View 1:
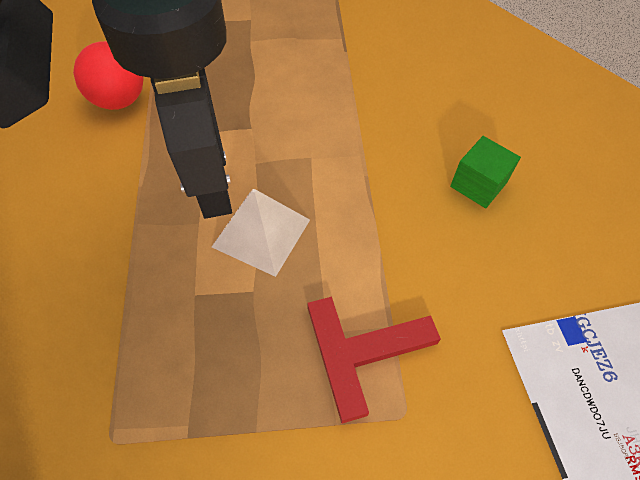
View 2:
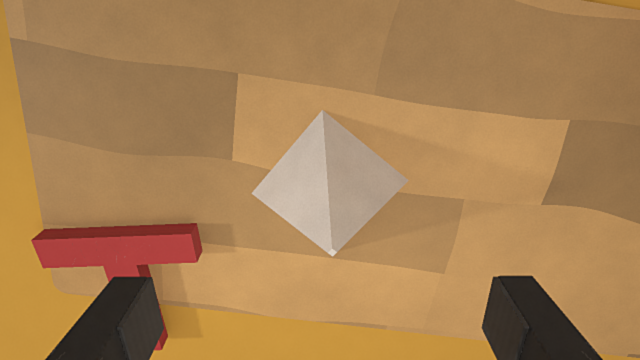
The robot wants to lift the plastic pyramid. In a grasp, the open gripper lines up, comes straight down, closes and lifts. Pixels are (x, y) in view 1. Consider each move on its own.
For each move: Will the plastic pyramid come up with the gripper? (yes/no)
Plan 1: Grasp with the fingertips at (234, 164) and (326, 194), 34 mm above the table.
no
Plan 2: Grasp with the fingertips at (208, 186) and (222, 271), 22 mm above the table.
no
